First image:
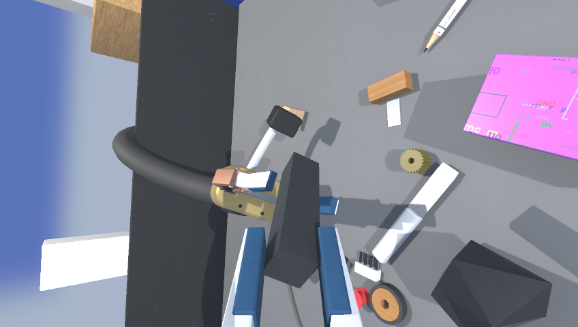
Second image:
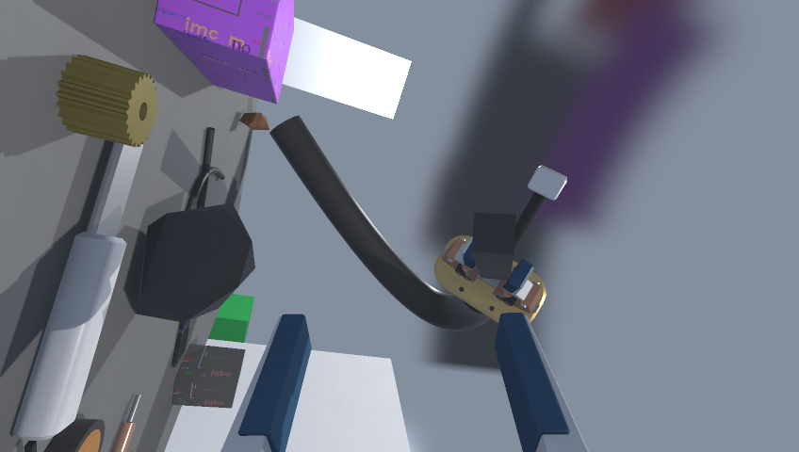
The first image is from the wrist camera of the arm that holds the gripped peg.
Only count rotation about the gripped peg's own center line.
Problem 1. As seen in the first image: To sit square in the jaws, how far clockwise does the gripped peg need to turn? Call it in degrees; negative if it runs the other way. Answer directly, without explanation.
-26.2
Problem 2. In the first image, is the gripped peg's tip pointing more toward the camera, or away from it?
away
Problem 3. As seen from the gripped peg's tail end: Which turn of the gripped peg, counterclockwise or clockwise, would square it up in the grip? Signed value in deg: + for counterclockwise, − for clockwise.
26.2
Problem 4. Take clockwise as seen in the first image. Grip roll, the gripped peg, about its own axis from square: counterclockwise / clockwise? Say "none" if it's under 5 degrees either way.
clockwise
